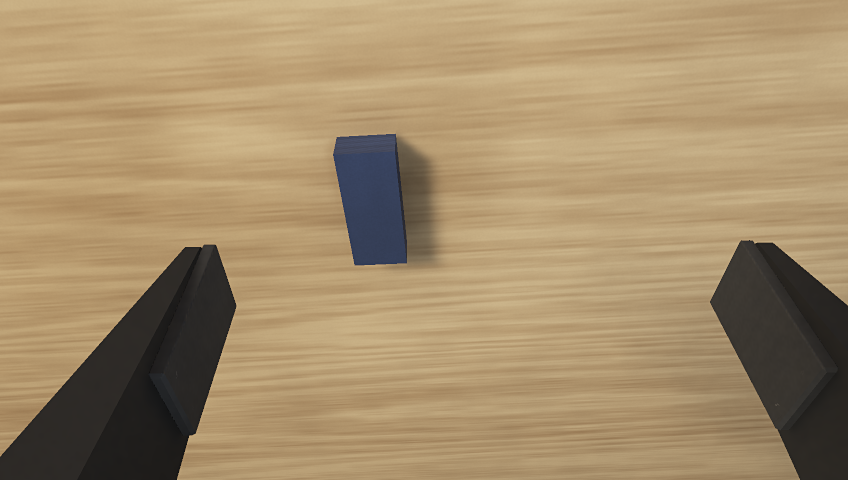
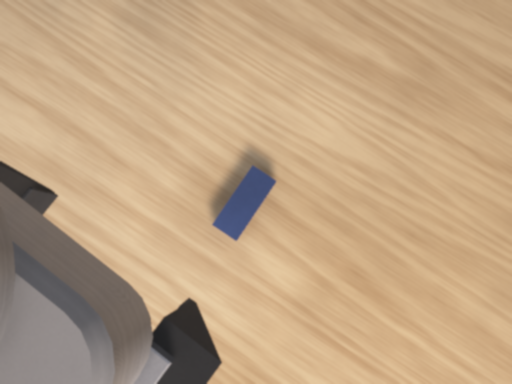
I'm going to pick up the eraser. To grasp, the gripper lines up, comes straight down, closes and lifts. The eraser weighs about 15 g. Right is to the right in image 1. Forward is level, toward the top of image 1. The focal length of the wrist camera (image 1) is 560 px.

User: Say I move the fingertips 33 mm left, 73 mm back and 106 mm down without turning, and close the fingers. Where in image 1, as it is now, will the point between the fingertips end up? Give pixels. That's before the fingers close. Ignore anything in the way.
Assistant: (365, 217)

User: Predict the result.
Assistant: The fingers miss it, and close on air.

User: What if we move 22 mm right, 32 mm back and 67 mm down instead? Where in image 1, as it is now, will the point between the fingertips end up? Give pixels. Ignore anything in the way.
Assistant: (522, 193)

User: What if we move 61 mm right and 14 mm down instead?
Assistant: (768, 223)

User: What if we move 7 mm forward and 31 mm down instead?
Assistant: (466, 151)
